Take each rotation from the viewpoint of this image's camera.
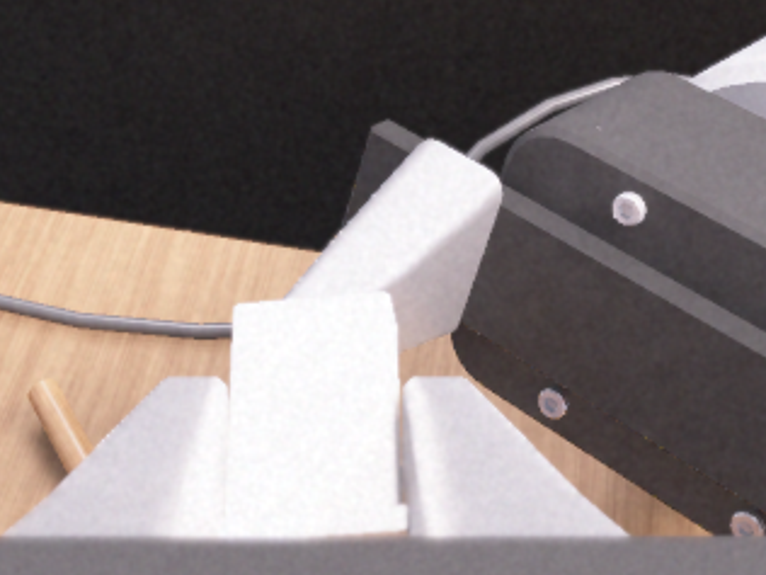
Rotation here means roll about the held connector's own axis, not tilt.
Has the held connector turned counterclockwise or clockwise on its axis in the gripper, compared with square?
counterclockwise
